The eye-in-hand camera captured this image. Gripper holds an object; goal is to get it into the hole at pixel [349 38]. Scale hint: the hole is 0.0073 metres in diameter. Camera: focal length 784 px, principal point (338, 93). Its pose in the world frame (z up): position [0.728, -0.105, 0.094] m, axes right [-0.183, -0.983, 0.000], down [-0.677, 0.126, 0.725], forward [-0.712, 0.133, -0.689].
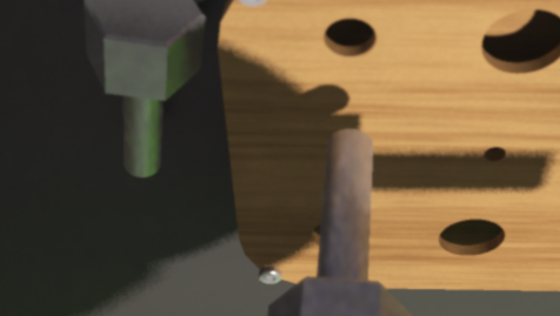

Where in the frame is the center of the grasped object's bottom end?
(350, 139)
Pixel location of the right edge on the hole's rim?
(375, 38)
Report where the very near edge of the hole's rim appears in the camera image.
(349, 19)
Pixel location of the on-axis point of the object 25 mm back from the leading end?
(340, 302)
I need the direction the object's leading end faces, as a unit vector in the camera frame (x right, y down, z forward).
[0.06, -0.75, 0.66]
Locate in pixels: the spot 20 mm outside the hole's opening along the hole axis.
(351, 148)
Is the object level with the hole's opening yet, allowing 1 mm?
No
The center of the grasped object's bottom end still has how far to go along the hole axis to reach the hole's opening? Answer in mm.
9.9 mm
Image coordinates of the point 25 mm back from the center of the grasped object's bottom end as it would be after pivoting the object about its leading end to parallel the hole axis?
(352, 298)
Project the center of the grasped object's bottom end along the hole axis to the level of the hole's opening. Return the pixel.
(350, 89)
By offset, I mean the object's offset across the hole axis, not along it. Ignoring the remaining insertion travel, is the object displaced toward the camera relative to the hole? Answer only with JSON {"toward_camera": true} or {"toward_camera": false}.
{"toward_camera": false}
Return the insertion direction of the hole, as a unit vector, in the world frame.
[0.00, 0.00, -1.00]
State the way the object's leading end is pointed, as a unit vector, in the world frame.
[0.03, -0.06, -1.00]
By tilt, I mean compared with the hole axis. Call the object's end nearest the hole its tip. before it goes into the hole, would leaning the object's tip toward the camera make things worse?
yes
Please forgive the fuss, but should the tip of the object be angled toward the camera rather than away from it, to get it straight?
No
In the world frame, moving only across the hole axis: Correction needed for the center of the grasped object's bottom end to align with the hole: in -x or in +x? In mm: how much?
+x, 10.1 mm
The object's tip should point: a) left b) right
a
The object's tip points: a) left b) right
b
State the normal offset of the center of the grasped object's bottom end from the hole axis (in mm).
10.3 mm
